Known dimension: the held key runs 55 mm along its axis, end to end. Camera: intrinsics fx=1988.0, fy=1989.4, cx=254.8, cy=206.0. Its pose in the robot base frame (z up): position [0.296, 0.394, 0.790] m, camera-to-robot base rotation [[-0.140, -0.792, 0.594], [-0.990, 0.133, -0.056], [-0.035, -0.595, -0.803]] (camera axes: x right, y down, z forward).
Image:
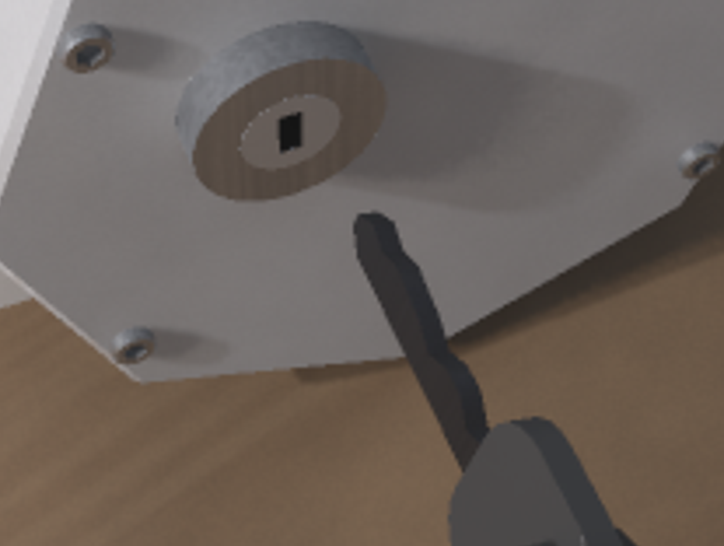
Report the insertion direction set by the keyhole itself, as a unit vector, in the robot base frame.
[0.98, 0.21, 0.00]

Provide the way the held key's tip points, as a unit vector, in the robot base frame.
[0.98, 0.21, 0.00]

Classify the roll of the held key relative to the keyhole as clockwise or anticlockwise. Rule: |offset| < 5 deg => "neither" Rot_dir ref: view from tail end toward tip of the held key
Clockwise

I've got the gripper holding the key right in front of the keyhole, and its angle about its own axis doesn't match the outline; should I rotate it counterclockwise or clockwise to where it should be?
Rotate it 18° counterclockwise.

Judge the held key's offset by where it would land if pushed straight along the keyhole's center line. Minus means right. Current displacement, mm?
-3 mm

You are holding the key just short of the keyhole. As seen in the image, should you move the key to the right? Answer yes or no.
No

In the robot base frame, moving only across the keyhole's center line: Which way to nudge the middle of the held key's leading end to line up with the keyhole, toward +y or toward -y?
+y

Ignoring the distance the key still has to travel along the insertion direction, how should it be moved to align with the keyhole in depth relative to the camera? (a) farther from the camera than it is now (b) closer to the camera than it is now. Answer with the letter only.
b

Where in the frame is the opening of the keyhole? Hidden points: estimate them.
(290, 132)

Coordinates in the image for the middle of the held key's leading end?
(365, 218)

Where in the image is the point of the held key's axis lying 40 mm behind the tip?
(518, 522)

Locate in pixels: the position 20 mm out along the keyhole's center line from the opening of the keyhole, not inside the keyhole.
(356, 267)

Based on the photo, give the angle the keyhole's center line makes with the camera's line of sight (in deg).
54 deg

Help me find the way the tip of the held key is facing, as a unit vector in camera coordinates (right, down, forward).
[-0.35, -0.75, 0.57]

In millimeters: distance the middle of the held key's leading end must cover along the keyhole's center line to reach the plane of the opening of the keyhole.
14 mm

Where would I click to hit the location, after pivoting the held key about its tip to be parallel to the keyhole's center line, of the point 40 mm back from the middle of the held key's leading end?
(518, 522)

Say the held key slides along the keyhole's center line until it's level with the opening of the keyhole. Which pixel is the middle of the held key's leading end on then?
(320, 127)

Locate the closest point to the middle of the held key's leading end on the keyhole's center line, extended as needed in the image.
(335, 224)

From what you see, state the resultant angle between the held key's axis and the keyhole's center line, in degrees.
0 deg
